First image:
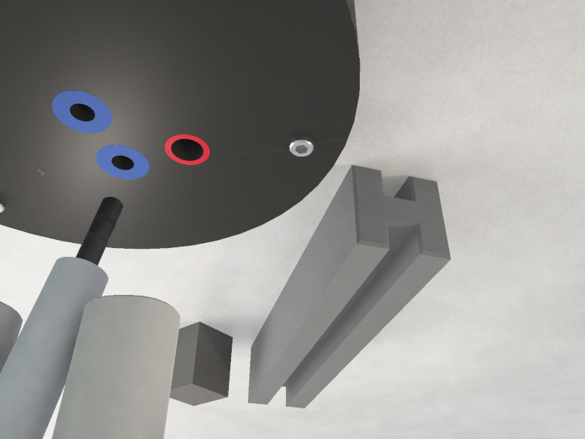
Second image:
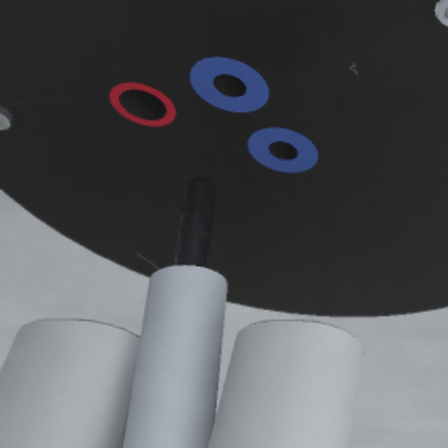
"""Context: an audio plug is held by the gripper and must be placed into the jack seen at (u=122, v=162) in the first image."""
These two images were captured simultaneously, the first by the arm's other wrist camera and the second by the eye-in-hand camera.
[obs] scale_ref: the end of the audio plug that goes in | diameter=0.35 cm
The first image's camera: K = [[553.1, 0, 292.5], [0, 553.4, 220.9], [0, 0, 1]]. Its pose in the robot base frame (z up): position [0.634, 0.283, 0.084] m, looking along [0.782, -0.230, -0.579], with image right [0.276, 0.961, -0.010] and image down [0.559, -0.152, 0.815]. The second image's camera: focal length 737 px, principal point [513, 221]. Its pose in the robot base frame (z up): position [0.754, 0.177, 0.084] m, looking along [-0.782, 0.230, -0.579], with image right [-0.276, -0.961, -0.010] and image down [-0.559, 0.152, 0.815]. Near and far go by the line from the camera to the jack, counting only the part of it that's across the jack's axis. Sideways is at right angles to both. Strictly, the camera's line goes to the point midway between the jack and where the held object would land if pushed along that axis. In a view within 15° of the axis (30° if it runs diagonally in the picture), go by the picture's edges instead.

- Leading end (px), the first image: [113, 201]
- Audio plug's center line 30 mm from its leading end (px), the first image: [36, 372]
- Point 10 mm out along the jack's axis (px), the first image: [112, 205]
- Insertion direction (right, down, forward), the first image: [0.01, -0.82, 0.58]
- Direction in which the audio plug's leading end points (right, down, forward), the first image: [0.15, -0.78, 0.60]
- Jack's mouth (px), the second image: [229, 85]
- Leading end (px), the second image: [201, 183]
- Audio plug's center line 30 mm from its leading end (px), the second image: [171, 422]
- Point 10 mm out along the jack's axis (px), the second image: [210, 144]
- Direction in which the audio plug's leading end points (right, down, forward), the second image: [-0.13, -0.83, 0.54]
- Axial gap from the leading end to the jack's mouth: 0.012 m
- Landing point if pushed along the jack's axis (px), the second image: [225, 109]
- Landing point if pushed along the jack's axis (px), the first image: [127, 146]
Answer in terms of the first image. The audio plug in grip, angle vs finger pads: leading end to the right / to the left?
Right
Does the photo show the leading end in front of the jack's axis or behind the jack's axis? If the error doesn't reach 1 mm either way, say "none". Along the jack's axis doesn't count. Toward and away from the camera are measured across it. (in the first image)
In front
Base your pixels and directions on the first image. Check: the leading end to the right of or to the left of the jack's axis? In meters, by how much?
0.000 m
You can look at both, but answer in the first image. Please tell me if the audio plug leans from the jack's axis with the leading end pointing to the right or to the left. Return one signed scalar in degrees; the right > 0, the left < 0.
+8
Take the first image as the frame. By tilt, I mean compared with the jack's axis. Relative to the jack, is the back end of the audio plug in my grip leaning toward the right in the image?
No
